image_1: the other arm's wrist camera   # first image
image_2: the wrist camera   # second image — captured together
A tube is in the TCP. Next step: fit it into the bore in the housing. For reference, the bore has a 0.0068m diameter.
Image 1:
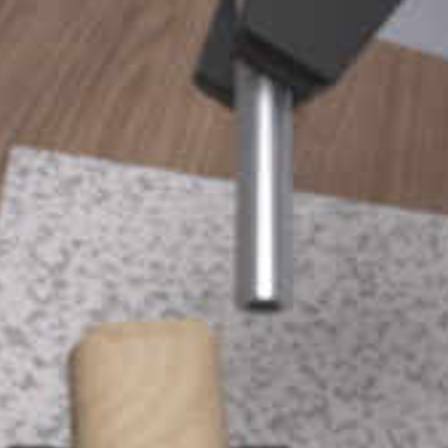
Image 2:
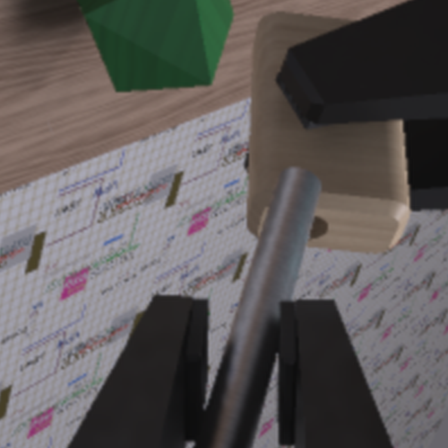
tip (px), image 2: [299, 184]
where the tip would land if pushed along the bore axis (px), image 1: [264, 329]
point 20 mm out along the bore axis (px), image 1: [127, 143]
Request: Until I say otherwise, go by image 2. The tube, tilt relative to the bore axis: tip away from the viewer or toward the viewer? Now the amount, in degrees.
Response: away, 9°
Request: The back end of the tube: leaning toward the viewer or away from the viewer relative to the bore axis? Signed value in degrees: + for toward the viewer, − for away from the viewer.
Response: 9
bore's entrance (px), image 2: [306, 227]
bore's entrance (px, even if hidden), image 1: [136, 332]
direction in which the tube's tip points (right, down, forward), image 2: [0.25, -0.60, 0.76]
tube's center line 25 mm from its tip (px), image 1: [263, 101]
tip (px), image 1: [263, 306]
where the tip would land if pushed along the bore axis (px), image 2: [299, 170]
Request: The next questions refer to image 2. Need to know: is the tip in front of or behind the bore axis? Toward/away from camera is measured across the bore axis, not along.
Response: in front
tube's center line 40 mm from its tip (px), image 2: [228, 428]
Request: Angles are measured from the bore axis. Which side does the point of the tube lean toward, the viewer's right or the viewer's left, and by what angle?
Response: The viewer's right, 12°
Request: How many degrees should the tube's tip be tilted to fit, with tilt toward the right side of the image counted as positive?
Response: -12°
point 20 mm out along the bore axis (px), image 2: [307, 346]
